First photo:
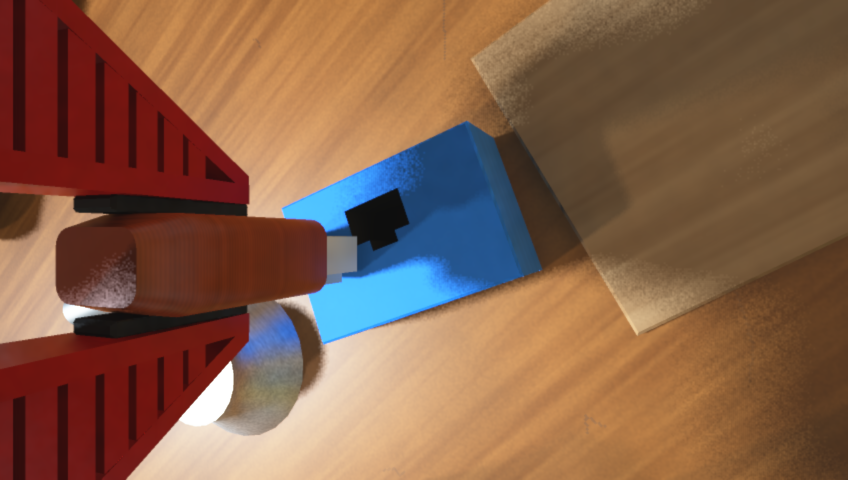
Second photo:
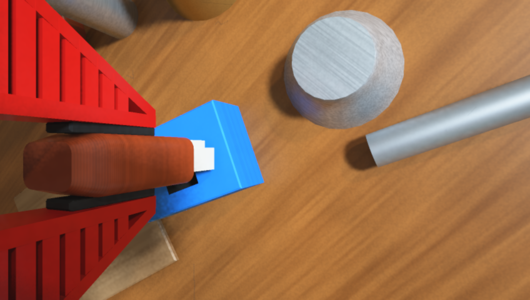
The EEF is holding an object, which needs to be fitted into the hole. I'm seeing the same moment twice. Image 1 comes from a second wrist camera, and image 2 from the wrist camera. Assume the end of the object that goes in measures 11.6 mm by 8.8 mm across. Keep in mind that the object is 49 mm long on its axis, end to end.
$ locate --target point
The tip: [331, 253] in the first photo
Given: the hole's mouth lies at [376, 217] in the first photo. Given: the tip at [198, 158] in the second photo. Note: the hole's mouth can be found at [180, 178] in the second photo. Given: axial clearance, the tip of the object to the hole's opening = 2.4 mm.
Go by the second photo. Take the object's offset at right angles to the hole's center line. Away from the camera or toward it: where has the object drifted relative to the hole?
Toward it
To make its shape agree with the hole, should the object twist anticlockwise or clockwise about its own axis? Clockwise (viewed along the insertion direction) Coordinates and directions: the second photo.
Anticlockwise
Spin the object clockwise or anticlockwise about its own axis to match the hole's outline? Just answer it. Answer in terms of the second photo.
Anticlockwise
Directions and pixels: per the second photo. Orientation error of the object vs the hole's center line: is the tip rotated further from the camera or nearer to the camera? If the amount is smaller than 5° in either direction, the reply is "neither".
neither
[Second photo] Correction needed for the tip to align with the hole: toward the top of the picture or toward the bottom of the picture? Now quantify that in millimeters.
Down, 5.9 mm
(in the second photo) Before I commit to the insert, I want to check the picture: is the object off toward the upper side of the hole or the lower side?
It's off toward the upper side in the picture.
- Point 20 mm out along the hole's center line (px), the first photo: [317, 213]
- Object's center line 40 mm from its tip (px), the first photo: [162, 262]
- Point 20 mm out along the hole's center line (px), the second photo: [136, 185]
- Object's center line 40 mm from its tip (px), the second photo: [90, 164]
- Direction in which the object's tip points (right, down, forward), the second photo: [0.38, 0.00, 0.93]
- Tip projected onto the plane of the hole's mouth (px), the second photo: [202, 157]
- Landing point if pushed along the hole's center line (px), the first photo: [337, 253]
